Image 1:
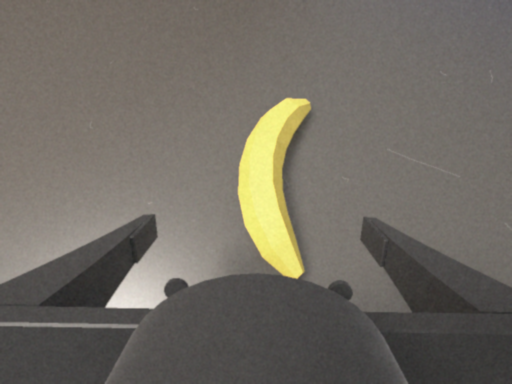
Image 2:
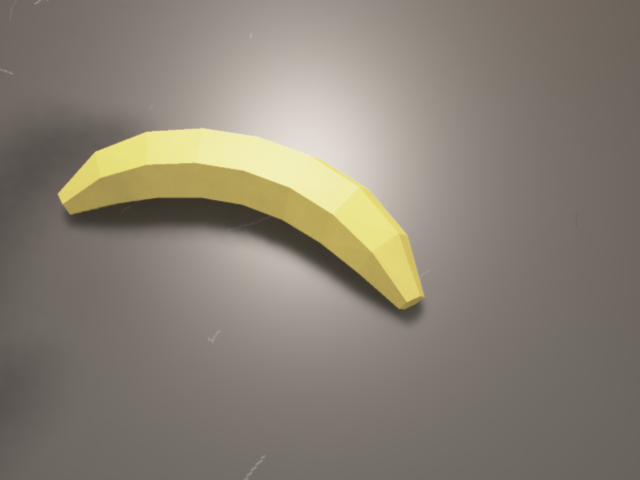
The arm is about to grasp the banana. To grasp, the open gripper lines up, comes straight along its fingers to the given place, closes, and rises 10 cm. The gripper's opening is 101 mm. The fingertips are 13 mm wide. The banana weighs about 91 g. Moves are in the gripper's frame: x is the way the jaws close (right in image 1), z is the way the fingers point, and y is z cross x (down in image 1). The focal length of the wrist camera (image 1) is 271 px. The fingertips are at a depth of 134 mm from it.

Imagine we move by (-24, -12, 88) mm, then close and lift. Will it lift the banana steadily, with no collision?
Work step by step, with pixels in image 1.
Open fingertips: (165, 164) and (293, 165)
Their height above the table: 17 mm
Way in: clear.
The fingers overlap it by 23 mm from their tips.
Width at the pads: 33 mm
Once gripped, the pads press on it about 10° from head-on.
Weight: about 91 g
Center of mass: (271, 168)
The pads can hold that.
Answer: Yes.
